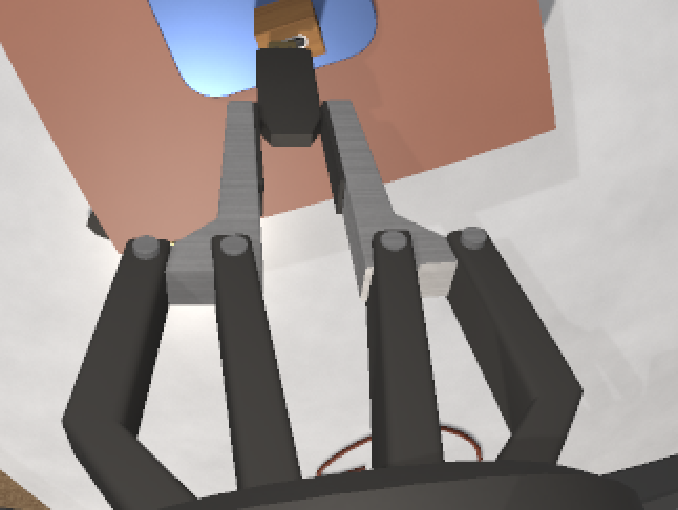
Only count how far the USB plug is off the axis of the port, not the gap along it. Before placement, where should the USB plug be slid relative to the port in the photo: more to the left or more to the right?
It should be slid more to the right.
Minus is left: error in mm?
-2.4 mm
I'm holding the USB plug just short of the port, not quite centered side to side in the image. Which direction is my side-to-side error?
Leftward.
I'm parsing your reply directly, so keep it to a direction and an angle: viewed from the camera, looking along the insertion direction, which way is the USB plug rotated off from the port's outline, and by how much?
clockwise 19.9°
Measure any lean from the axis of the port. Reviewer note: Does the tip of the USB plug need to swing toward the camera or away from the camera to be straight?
The tip needs to swing 6.5° away from the camera.
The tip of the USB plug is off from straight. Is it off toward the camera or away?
toward
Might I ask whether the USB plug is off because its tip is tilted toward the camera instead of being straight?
Yes
